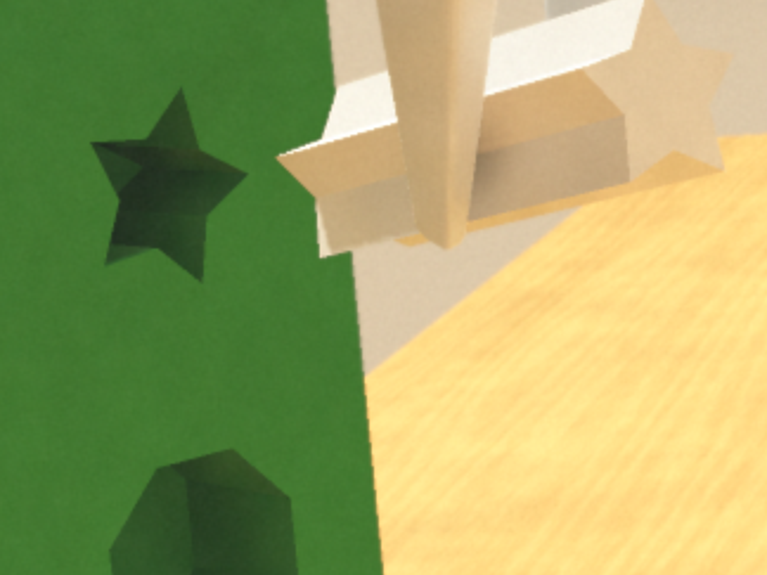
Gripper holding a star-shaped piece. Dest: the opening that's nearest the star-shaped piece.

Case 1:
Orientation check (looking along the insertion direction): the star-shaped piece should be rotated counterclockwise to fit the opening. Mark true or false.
False
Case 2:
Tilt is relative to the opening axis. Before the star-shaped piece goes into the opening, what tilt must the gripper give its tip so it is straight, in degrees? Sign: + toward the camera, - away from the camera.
+7°
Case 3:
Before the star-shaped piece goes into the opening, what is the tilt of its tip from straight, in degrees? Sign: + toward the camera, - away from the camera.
-7°
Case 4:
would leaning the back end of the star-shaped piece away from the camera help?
yes
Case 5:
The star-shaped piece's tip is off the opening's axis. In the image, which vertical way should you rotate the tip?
Up
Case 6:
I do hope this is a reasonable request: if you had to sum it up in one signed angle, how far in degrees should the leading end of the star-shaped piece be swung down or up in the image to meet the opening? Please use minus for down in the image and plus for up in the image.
+11°
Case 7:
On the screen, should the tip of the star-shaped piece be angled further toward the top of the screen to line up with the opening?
Yes
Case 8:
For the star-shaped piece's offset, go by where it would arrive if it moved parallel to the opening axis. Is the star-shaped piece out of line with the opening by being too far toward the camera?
Yes
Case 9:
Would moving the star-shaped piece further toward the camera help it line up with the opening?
No
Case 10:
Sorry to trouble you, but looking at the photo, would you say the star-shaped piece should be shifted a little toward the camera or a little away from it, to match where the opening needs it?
away
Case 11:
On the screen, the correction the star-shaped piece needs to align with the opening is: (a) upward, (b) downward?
(b) downward
